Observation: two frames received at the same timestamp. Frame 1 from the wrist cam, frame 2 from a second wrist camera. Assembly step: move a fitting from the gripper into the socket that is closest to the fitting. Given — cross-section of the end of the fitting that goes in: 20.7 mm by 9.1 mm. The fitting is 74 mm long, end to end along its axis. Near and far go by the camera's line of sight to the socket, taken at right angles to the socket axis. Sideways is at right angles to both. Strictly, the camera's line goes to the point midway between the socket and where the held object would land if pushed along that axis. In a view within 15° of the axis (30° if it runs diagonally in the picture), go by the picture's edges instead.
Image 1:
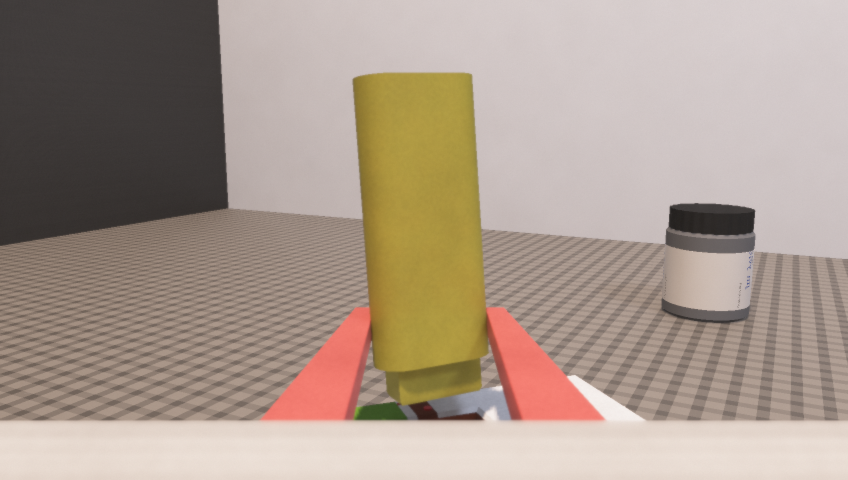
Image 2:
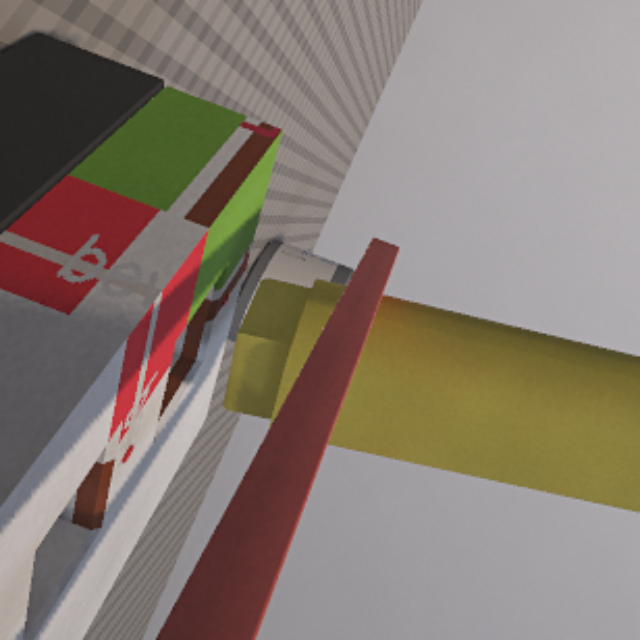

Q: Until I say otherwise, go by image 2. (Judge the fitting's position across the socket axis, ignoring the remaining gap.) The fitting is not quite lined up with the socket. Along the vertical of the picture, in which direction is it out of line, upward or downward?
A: Upward
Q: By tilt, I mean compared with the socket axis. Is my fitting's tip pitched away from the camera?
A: No.
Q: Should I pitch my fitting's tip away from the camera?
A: Yes.
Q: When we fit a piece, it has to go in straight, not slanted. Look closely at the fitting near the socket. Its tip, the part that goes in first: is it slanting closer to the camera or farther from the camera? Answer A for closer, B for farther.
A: A
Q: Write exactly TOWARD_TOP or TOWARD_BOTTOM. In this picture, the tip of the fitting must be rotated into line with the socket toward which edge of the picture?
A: TOWARD_TOP
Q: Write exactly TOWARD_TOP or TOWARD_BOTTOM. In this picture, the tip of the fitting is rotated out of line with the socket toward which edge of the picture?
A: TOWARD_BOTTOM
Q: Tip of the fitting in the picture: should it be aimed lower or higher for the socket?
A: higher
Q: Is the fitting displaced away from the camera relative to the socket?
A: Yes
